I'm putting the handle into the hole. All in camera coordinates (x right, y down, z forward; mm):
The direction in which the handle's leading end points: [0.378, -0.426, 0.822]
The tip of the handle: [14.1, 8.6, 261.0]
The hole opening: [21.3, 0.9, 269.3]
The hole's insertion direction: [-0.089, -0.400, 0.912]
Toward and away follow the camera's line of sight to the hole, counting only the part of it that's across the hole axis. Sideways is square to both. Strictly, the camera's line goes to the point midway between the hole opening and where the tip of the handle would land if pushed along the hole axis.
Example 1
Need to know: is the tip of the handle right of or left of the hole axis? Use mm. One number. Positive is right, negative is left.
-9
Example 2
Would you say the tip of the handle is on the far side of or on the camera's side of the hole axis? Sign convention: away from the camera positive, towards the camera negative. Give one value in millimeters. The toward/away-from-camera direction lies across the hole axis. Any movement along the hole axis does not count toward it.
1
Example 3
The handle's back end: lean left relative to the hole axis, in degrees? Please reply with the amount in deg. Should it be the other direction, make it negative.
27
